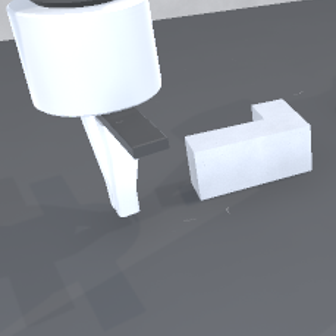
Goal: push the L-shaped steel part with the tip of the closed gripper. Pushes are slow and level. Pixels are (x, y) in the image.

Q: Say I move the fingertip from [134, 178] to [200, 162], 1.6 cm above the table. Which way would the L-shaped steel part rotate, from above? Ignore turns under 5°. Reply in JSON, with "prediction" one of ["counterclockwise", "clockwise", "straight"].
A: {"prediction": "straight"}
